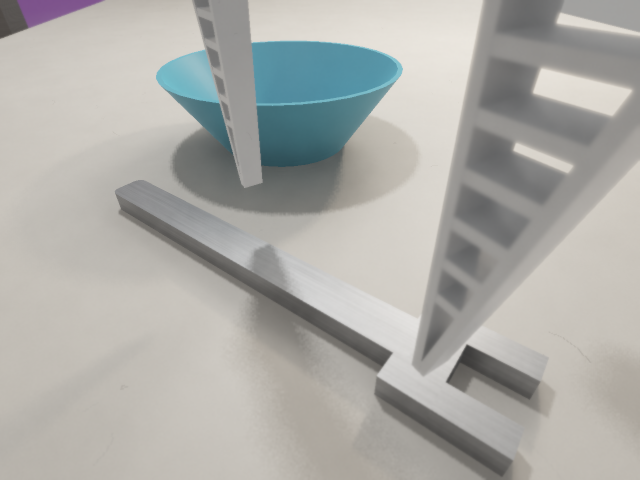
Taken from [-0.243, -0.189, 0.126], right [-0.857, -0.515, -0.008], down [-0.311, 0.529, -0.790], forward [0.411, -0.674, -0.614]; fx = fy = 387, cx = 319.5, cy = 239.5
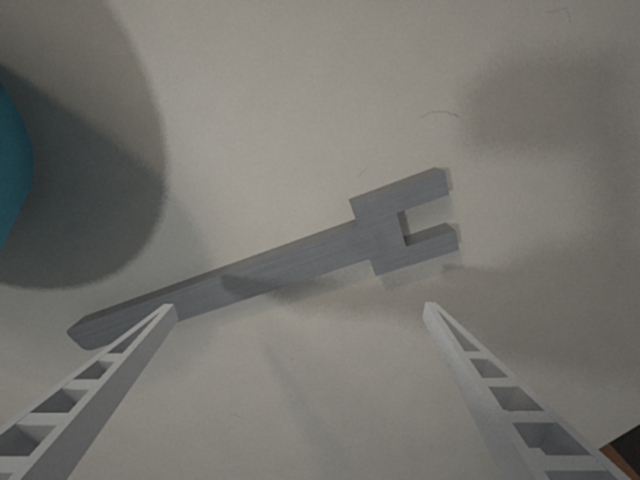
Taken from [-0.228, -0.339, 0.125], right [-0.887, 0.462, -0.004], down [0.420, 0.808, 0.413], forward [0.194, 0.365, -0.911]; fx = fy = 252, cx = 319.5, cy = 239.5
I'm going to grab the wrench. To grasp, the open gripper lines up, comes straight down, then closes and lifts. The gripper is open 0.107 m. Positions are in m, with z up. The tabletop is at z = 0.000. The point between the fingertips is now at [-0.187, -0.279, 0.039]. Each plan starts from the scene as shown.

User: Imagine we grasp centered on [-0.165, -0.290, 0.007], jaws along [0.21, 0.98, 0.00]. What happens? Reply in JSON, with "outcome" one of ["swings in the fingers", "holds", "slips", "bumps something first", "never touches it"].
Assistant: {"outcome": "holds"}

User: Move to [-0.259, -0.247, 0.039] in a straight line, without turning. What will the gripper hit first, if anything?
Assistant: Nothing

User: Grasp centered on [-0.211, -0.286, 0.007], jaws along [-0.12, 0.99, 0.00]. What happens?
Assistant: It swings in the fingers, since they grip too far from its center of mass.

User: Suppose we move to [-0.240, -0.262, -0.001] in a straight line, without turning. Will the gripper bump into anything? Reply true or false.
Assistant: true

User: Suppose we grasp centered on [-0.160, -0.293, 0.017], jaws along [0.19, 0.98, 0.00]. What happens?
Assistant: The fingers miss it, and close on air.

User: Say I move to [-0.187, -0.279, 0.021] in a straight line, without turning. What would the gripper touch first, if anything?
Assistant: Nothing

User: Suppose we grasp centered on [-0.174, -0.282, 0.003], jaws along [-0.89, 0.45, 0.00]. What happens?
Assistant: A finger hits the wrench on the way in.

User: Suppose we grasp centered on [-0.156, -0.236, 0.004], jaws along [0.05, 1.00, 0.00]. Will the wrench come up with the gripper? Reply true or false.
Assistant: false

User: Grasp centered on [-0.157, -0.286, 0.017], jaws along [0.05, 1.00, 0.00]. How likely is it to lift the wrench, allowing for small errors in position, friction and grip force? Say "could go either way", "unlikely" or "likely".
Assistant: unlikely

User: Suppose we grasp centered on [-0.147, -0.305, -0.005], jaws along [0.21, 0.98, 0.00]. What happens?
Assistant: A finger hits the table on the way in.
